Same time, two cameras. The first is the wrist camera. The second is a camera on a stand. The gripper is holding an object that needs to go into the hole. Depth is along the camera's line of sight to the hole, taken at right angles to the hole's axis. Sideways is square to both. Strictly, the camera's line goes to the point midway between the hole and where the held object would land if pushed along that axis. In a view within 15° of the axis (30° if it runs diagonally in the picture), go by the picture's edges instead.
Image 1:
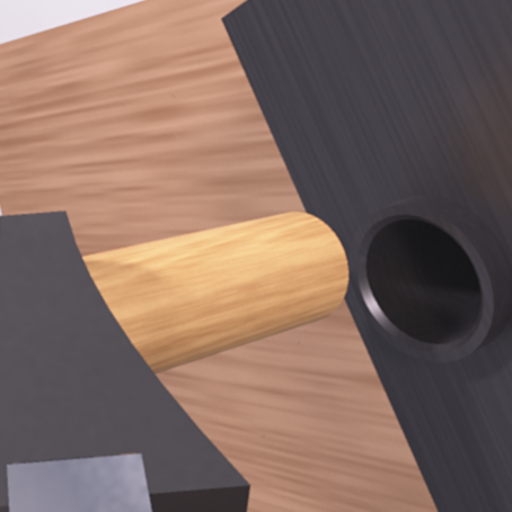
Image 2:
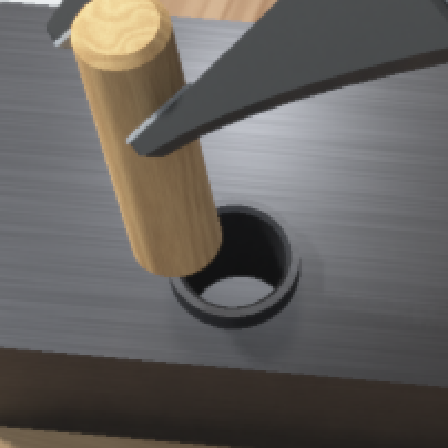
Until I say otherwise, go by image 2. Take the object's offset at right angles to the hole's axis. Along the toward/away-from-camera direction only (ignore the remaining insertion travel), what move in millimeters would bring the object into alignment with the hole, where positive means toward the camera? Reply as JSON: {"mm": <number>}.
{"mm": -3.7}

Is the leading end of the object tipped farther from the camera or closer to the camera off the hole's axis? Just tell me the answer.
closer

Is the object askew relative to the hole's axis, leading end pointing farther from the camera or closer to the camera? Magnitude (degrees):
closer, 8.7 degrees

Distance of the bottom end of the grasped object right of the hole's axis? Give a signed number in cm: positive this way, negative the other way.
-1.17

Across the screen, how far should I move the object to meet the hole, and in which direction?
11.7 mm to the right

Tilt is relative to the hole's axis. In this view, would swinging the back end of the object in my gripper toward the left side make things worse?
Yes
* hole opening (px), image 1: x=416, y=283
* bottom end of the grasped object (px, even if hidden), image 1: x=307, y=264
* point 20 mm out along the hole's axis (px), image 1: x=344, y=320
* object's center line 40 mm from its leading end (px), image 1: x=147, y=308
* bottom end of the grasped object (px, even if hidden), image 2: x=178, y=244
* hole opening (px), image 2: x=233, y=256
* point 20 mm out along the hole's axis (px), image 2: x=229, y=215
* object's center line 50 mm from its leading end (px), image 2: x=140, y=102
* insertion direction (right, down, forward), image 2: [-0.02, 0.40, 0.92]
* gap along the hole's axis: 1.65 cm
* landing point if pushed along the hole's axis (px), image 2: x=182, y=278
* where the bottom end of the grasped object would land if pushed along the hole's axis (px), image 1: x=366, y=238

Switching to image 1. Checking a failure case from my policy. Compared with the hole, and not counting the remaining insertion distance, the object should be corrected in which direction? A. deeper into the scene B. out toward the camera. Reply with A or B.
B

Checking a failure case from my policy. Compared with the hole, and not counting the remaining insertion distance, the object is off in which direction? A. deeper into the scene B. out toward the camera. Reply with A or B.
A
